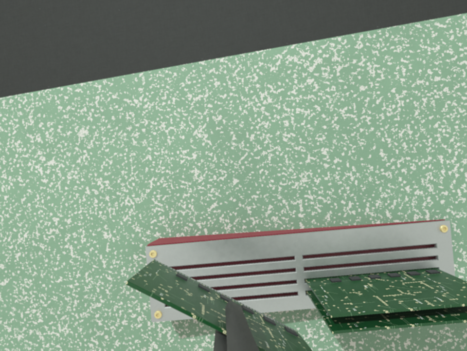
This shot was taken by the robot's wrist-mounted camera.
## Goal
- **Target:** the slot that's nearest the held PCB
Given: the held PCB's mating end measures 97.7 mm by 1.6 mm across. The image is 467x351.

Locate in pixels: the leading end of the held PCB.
[225, 296]
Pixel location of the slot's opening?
[229, 275]
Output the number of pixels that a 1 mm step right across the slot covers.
1.4
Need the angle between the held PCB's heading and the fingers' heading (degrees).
9°
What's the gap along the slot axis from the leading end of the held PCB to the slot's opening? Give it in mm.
Unclear at this size: about 24 to 51 mm. A closer look would help.
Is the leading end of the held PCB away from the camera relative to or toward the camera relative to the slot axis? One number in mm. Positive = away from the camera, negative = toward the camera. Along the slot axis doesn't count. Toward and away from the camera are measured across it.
0.3
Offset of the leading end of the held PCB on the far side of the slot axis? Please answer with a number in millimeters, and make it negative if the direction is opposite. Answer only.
0.3
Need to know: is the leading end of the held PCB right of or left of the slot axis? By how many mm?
left, 1.9 mm
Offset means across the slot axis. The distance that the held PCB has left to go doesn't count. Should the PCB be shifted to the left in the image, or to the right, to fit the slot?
It should be shifted to the right.
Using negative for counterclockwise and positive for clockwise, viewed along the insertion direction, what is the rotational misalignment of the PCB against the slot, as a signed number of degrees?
+32°
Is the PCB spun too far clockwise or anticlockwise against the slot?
clockwise
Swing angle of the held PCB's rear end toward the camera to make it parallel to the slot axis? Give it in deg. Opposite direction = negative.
-7
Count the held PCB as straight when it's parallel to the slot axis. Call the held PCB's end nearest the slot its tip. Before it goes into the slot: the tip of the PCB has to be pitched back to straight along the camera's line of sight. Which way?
Toward the lens
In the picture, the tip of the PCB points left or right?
left
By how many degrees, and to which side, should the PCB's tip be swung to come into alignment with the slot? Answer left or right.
4 degrees, right
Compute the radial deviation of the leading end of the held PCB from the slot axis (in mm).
1.9 mm
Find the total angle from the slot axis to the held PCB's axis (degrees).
8°
